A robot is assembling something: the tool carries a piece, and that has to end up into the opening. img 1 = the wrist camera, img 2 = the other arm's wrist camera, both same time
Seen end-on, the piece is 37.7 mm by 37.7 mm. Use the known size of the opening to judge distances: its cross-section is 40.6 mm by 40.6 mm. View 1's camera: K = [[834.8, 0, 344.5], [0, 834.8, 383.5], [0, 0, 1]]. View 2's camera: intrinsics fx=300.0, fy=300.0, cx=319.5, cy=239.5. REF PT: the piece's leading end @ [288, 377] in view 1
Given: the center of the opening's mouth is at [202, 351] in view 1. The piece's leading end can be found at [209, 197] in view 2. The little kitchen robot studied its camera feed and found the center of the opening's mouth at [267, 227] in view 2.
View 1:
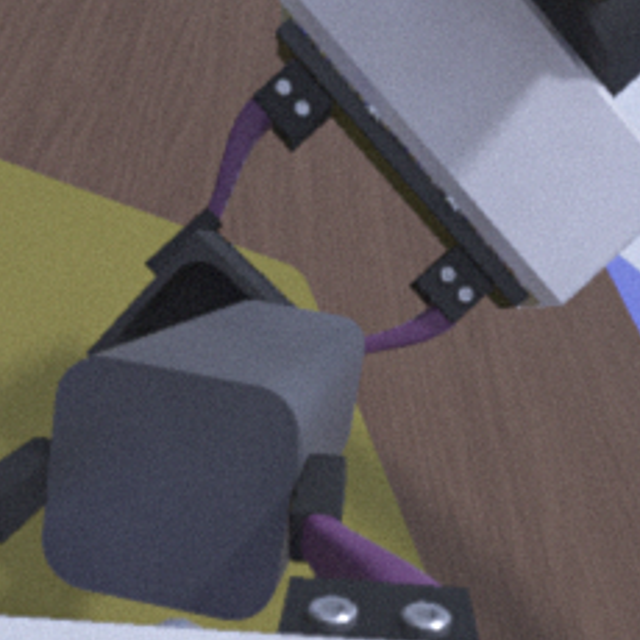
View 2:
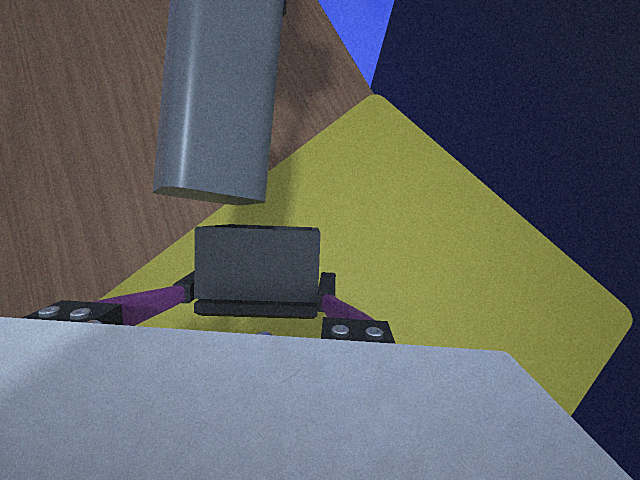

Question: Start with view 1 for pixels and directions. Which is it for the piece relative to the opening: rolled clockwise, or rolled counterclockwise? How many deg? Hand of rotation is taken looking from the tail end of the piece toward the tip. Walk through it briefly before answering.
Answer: Across its tip, its midline runs from [219, 365] to [357, 391]
Matched to the opening, that would run from [236, 328] to [339, 427]
So it's rolled about 34° counterclockwise
=> 34° counterclockwise
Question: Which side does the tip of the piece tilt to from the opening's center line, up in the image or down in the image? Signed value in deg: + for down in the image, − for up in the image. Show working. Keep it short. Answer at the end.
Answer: Tip at [288, 377]
50 mm back along its center line: [242, 420]
If it were straight, that would be at [263, 416]
The difference has a component of 3.9 px down in the image
At about 4.73 px/mm, that's 3.9 / 4.73 = 0.8 mm
Its tail end leans asin(0.8 / 50) = 1° that way, so its tip points up in the image
=> -1
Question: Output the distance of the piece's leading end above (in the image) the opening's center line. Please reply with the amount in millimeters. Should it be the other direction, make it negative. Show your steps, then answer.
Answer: Tip at [288, 377], opening at [202, 351]
Gap along the axis ≈ 11.6 mm
Pushed straight in, it lands at [292, 371]
Its miss has a component of 19.5 px down in the image
Scale that way ≈ 3.55 px/mm
Offset = 19.5 / 3.55 = 5.5 mm
=> -5.5
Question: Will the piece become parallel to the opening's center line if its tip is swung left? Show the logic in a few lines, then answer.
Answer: Tip at [288, 377]
50 mm back along its center line: [242, 420]
If it were straight, that would be at [263, 416]
The difference has a component of 21.2 px left
At about 4.81 px/mm, that's 21.2 / 4.81 = 4.4 mm
Its tail end leans asin(4.4 / 50) = 5° that way, so its tip points right
=> Yes
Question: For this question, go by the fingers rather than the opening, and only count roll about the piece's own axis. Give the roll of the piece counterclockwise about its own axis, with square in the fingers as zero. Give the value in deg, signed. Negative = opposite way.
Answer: -7
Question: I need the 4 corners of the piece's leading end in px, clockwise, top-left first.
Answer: [229, 295], [369, 320], [346, 458], [210, 432]
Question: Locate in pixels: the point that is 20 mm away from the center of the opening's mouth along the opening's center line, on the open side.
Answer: [186, 361]
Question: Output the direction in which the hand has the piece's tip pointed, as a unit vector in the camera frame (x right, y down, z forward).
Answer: [0.12, -0.18, 0.98]
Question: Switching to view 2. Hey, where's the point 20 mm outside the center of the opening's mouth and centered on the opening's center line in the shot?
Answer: [268, 182]
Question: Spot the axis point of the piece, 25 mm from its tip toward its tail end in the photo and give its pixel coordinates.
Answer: [214, 136]
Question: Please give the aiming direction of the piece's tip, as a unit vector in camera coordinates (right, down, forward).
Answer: [-0.09, 1.00, 0.00]
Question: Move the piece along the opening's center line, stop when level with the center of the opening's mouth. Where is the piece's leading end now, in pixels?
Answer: [208, 226]
